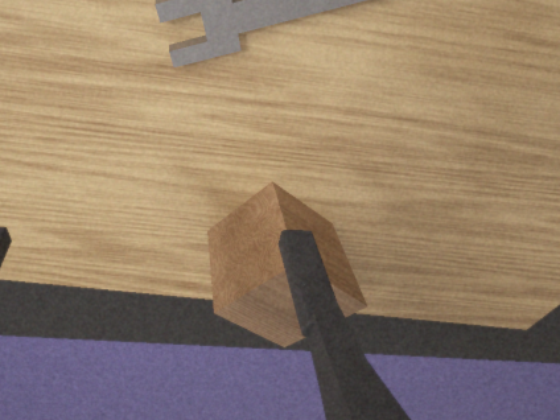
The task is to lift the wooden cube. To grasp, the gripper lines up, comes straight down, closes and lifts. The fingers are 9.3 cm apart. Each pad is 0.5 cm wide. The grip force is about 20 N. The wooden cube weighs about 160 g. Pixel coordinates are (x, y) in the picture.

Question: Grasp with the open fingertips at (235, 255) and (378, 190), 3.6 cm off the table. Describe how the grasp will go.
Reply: A finger hits the wooden cube on the way in.
